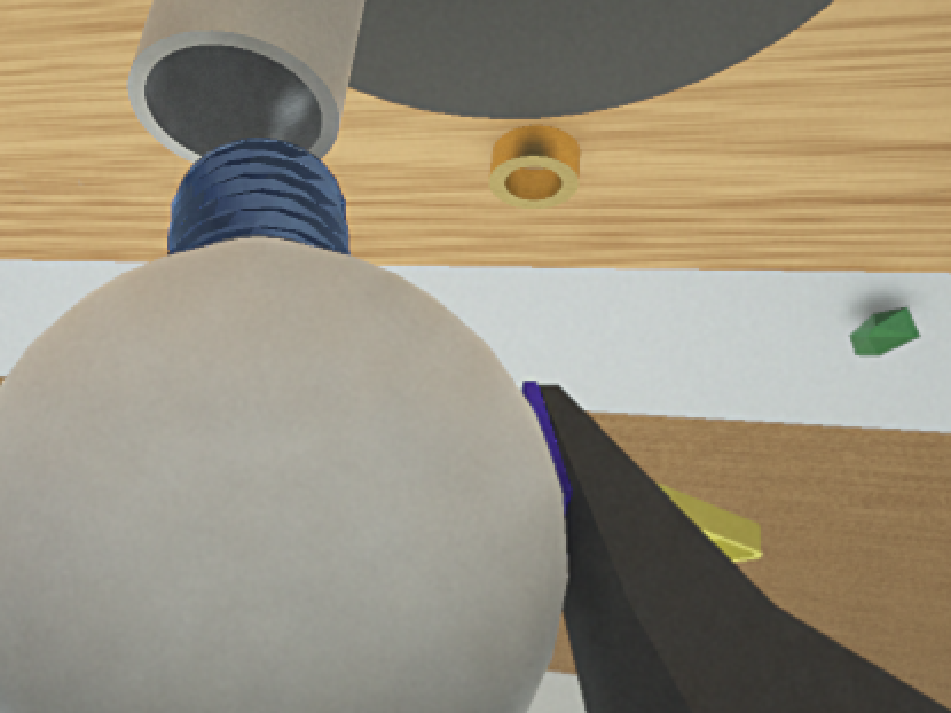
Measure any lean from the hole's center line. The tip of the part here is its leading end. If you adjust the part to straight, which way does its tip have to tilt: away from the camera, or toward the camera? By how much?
Toward the camera, 25 degrees
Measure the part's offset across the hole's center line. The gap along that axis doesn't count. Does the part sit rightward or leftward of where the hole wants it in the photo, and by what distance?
Rightward, 7.3 mm
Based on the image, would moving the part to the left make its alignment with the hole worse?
No
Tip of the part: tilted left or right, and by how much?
Left by 6°
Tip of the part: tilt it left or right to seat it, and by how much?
Right by 6°
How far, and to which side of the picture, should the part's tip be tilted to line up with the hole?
6° to the right
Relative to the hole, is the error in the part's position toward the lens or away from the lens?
Away from the lens
